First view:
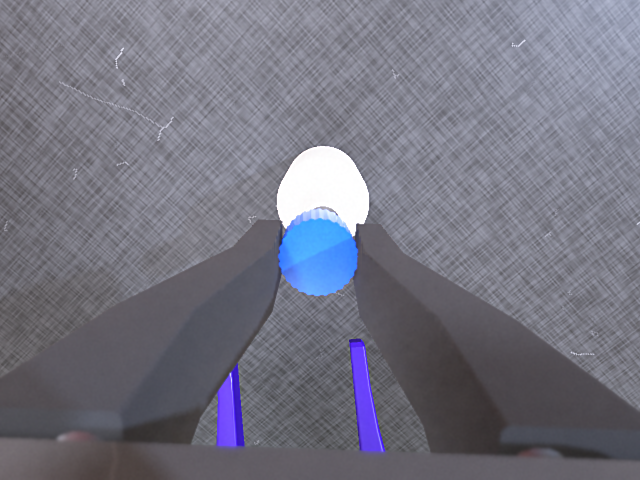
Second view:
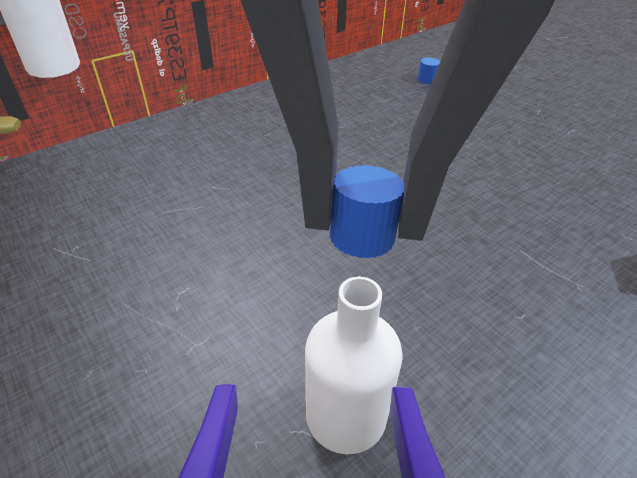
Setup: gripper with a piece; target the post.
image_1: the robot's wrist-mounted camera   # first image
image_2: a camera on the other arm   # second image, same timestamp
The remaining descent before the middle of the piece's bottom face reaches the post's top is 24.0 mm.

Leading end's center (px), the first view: [317, 242]
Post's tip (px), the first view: [322, 223]
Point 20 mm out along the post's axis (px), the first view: [322, 240]
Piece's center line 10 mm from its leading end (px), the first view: [318, 250]
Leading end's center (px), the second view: [362, 236]
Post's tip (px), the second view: [360, 292]
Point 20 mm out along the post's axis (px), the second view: [365, 248]
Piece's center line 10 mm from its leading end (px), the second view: [365, 208]
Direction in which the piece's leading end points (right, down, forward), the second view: [-0.05, 0.78, 0.63]
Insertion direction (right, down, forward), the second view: [-0.01, 0.73, 0.69]
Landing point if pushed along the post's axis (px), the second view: [356, 290]
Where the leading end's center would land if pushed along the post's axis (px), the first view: [318, 222]
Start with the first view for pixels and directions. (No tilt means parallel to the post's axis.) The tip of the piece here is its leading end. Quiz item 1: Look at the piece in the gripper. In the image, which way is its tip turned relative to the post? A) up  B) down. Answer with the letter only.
B
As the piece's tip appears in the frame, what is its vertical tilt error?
Tip tilted down
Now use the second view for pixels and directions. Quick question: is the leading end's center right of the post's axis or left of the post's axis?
Left
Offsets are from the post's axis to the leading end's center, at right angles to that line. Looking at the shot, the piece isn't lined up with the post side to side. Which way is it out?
Left
